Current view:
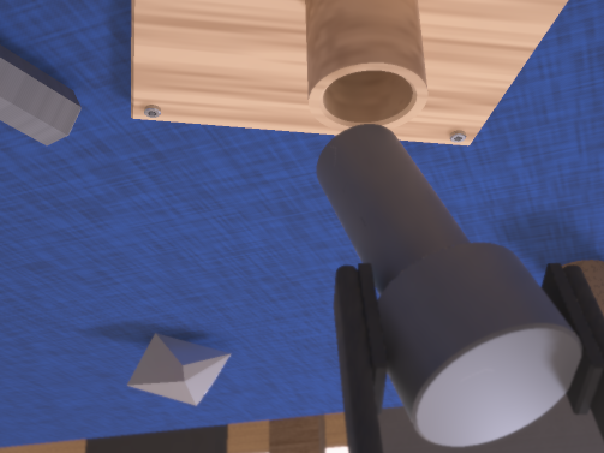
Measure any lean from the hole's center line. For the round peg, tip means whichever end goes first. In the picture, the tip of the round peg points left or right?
left
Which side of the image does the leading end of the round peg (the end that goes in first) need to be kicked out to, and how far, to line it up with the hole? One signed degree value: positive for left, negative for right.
-18.5°
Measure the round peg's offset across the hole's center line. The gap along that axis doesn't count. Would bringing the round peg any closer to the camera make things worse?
No
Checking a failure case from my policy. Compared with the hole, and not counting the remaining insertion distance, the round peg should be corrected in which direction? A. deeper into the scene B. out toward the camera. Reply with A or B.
B
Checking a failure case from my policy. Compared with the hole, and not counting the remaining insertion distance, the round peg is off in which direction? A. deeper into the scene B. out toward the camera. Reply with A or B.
A
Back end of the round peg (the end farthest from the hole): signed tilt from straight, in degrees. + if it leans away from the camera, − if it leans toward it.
-19.6°
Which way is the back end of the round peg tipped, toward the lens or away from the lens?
Toward the lens
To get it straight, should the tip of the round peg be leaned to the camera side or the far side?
Lean it 19.6° to the camera side.
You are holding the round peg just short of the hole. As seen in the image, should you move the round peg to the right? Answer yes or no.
Yes
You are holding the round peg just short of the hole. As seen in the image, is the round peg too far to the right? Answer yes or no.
No
